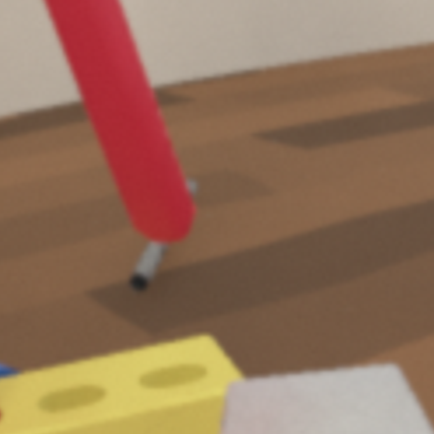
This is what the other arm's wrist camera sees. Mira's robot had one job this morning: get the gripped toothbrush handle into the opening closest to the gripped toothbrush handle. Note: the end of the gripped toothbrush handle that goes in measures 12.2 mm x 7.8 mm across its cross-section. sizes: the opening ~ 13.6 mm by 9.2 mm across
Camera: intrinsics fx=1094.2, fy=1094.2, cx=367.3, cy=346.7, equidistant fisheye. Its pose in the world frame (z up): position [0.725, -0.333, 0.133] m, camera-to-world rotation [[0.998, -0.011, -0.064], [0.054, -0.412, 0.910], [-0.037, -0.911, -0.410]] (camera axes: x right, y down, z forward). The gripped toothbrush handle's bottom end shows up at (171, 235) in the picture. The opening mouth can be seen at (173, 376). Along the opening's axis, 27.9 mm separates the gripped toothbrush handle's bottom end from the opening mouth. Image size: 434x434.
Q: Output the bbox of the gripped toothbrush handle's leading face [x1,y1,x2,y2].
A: [152, 226, 189, 243]
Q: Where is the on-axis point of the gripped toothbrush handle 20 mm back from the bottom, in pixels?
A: (135, 143)
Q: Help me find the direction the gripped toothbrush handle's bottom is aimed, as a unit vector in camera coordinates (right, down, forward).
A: [0.21, 0.74, 0.64]
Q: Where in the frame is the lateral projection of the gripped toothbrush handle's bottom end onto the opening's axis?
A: (157, 237)
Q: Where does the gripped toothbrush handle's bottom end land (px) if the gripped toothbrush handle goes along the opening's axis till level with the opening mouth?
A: (186, 373)
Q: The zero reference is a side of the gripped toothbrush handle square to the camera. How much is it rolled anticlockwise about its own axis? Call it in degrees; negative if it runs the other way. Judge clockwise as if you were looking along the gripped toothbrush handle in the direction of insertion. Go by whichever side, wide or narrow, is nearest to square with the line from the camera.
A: -26.9
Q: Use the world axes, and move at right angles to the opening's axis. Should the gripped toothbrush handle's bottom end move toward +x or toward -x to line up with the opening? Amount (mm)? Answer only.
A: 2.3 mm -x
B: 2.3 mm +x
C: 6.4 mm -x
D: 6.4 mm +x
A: A
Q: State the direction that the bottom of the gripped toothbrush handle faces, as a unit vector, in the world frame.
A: [0.16, 0.29, -0.94]
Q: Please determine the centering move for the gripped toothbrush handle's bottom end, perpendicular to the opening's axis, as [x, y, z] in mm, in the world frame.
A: [-2.3, -1.2, 0.0]
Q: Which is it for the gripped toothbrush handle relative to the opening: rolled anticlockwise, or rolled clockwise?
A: Clockwise
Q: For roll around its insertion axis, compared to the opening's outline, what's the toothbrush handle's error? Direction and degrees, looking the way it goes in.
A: Clockwise 33.5°
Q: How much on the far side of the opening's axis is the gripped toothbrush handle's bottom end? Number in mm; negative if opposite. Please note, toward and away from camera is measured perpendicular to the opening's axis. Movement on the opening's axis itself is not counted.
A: 0.6
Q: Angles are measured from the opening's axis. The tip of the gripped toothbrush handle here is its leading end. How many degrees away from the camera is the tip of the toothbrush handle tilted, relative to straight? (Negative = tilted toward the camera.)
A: 13.9°
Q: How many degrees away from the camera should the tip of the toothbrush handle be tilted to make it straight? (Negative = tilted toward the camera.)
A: -13.9°
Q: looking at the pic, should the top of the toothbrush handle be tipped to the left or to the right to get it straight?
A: right
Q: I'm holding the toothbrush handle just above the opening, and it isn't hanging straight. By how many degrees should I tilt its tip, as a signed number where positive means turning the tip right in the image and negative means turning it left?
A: -13.3°
